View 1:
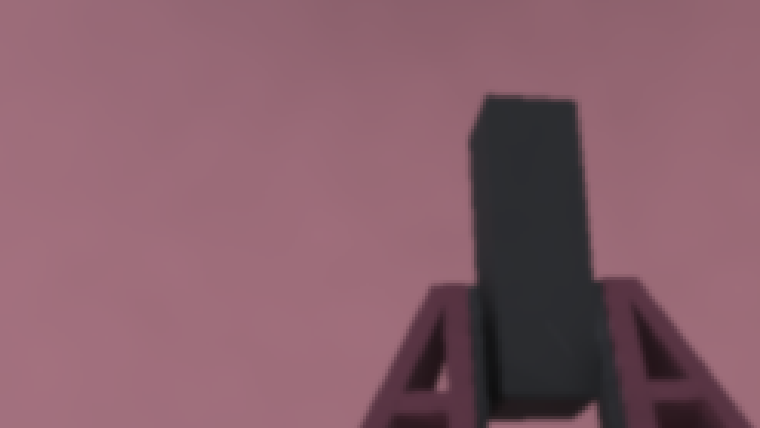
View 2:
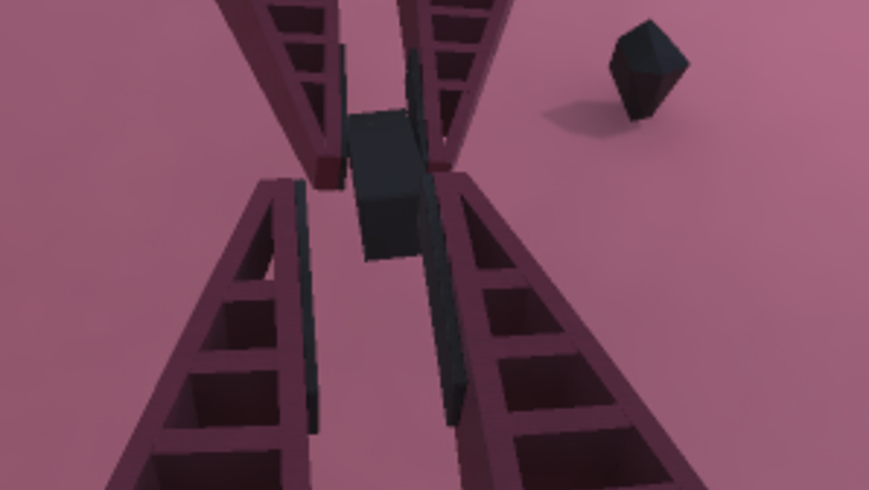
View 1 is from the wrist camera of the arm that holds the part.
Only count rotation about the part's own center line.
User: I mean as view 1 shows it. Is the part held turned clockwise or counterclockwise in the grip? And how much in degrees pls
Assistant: 10° clockwise
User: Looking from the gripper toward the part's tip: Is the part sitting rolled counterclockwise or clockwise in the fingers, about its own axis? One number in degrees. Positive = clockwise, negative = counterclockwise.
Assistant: 10
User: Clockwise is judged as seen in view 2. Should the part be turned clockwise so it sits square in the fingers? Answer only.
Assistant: Yes
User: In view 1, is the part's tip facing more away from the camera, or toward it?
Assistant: Away
